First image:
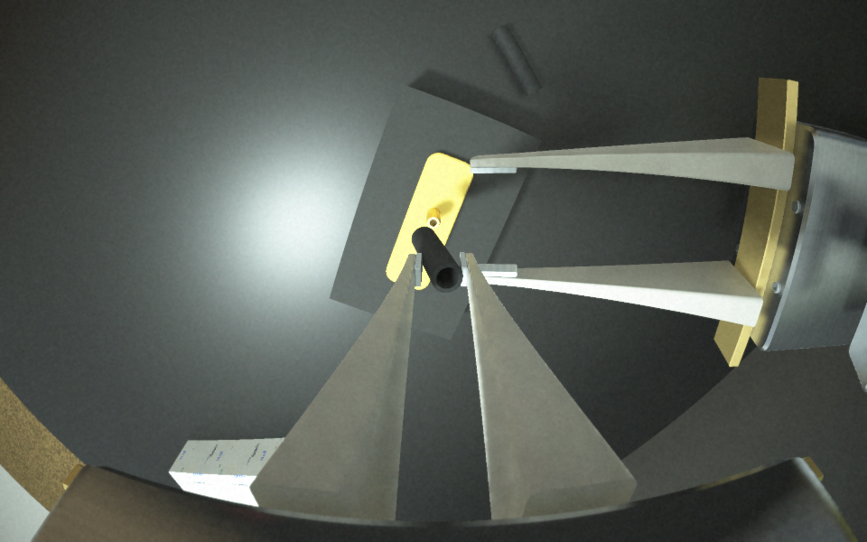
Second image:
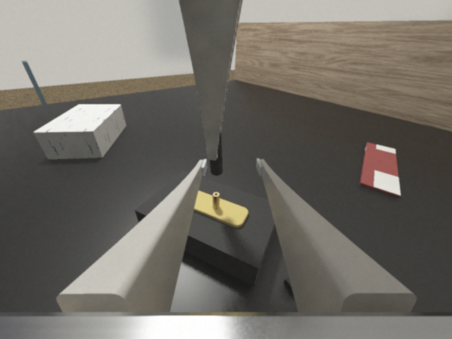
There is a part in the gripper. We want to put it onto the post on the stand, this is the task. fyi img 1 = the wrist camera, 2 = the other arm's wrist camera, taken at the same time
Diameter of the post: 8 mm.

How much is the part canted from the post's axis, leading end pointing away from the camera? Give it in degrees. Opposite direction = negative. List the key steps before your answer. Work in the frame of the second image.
Leading end at (216, 171)
10 mm back along its center line: (216, 164)
If it were straight, that would be at (216, 162)
The difference has a component of 1.3 px toward the camera
At about 0.57 px/mm, that's 1.3 / 0.57 = 2.3 mm
Its rear end leans asin(2.3 / 10) = 13° that way, so its leading end points away from the camera
Answer: +13
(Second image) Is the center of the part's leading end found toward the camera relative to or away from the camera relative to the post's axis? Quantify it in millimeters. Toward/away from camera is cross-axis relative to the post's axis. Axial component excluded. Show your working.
The second image: leading end at (216, 171), post at (216, 194)
The first image: leading end at (423, 238), post at (433, 223)
Let g be the gap along the axis, d the offset away from the second image's camera, and s the offset to the right in the second image
s ≈ 0.4 mm
In the second image it looks 22.1 mm out along the axis: 0.75 g + 0.66 d = 22.1
In the first image it looks -4.1 mm across the axis (right is positive): -0.98 d - 0.18 s = -4.1
Solving: g = 25.8 mm, d = 4.1 mm
Answer: 4.1 mm away
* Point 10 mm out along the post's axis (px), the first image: (433, 228)
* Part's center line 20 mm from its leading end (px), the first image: (432, 253)
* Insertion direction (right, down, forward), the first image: [0.01, -0.38, 0.92]
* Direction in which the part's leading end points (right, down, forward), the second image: [0.00, 0.68, 0.73]
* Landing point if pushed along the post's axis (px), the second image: (216, 191)
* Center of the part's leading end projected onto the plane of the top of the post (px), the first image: (425, 223)
